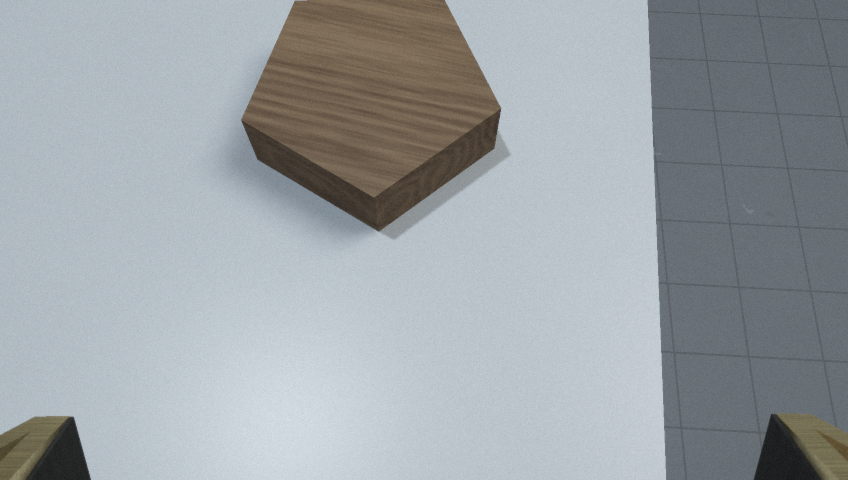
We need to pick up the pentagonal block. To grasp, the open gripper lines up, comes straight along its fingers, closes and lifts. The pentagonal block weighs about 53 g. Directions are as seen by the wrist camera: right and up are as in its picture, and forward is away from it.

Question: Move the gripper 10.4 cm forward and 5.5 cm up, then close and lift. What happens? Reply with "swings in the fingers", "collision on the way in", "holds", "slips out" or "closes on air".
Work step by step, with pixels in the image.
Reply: Open fingertips: [255, 164] and [591, 164]
Their height above the table: 1.4 cm
Way in: clear.
The fingers overlap it by 1.7 cm from their tips.
They meet a corner or a slope.
That's too steep for friction to hold.
Answer: slips out
